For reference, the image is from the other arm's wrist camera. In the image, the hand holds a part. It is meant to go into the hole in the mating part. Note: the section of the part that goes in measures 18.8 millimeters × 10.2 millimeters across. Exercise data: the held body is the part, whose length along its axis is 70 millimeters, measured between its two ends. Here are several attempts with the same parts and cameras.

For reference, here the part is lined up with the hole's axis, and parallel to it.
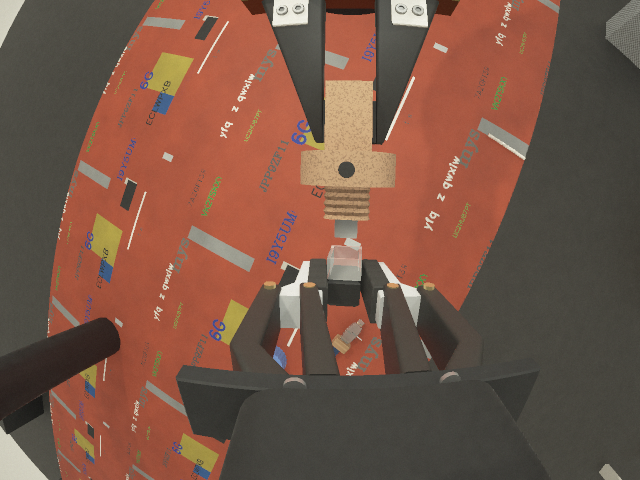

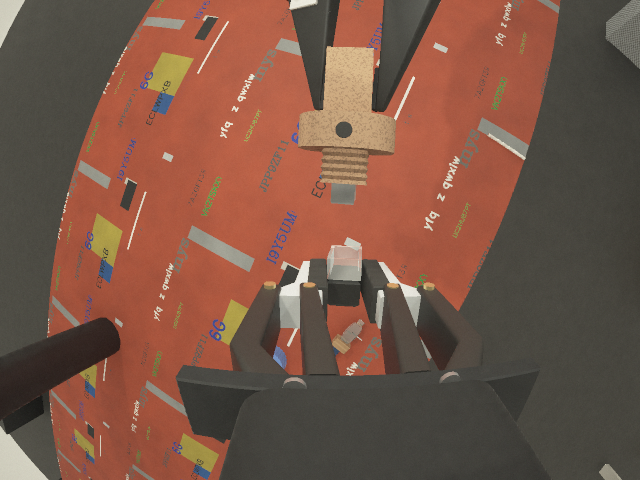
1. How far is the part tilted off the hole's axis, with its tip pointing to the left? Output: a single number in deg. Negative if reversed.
+2
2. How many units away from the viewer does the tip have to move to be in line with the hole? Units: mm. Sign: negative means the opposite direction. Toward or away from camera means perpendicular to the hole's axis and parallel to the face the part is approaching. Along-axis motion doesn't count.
+1.7
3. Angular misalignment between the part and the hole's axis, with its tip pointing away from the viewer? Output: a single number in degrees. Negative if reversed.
0
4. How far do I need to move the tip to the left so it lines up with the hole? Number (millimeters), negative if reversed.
-1.8
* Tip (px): (343, 202)
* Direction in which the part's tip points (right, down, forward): [-0.05, 0.97, 0.23]

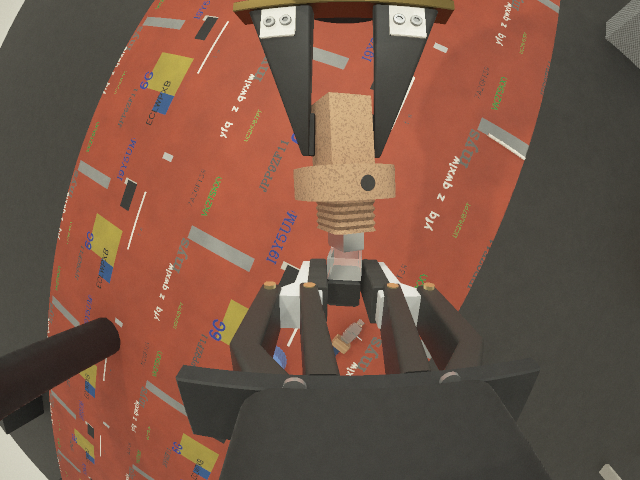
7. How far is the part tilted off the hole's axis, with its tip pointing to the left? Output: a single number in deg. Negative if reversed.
-4
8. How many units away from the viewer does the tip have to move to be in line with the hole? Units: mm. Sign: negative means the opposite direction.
+2.0
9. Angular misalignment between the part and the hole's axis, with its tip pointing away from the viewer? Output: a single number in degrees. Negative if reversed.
-2
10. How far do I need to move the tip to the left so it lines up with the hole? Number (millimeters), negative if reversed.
-0.2
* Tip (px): (345, 247)
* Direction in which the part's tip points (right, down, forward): [0.05, 0.98, 0.18]

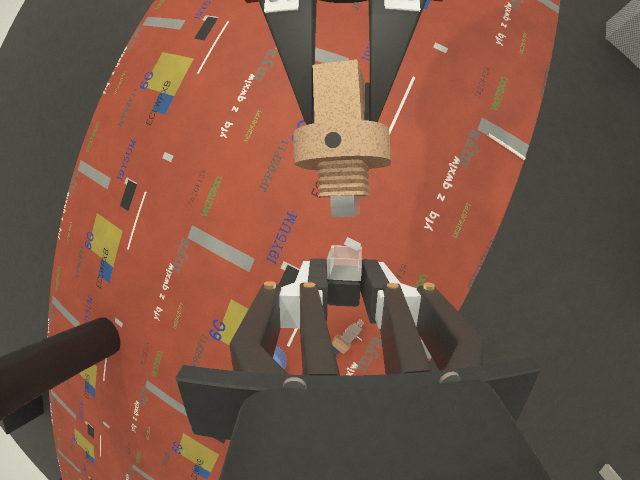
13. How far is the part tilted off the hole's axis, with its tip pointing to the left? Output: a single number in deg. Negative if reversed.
-4
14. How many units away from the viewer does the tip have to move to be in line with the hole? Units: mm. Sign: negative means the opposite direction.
+4.4
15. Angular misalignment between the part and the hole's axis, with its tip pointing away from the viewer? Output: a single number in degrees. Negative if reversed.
-6
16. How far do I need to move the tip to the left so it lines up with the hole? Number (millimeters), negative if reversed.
-0.3
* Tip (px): (346, 215)
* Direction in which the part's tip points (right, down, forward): [0.04, 0.99, 0.11]

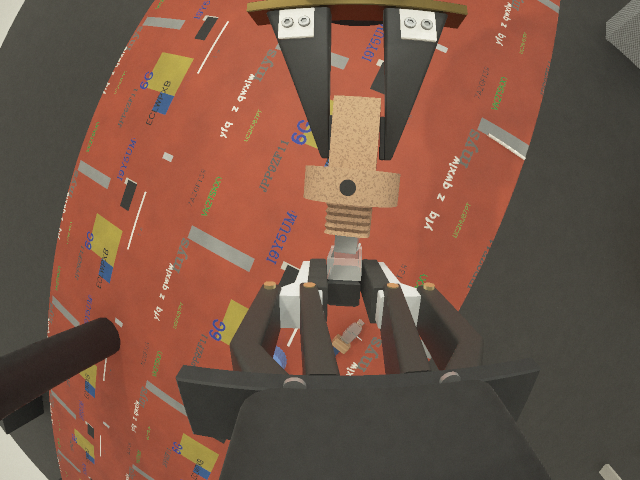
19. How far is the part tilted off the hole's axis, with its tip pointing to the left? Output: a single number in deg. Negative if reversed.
+3
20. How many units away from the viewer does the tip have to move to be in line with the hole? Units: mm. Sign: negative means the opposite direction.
0.0
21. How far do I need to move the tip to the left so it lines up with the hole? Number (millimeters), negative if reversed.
+0.5
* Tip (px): (346, 248)
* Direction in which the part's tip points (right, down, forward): [-0.07, 0.97, 0.23]

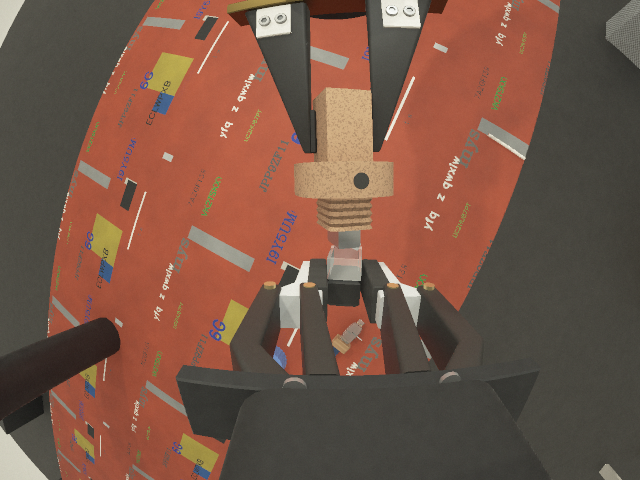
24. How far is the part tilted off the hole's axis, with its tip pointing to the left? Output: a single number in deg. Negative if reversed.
-3
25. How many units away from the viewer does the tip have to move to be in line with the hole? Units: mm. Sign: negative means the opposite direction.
+2.2
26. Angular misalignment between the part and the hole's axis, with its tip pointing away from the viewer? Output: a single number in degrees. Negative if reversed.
0
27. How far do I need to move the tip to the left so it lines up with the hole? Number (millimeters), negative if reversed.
-1.4
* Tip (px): (343, 243)
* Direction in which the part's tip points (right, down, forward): [0.03, 0.97, 0.22]

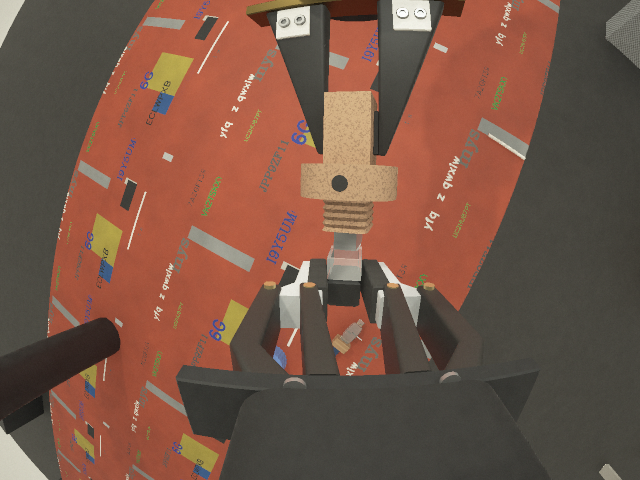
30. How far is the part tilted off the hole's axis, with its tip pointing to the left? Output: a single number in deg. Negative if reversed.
0
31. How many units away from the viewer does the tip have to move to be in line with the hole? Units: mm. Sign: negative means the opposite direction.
+1.3
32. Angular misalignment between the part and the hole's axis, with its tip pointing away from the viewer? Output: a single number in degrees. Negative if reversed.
0
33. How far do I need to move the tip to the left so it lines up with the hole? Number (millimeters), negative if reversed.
+1.2
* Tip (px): (348, 245)
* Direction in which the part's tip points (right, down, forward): [-0.02, 0.97, 0.23]
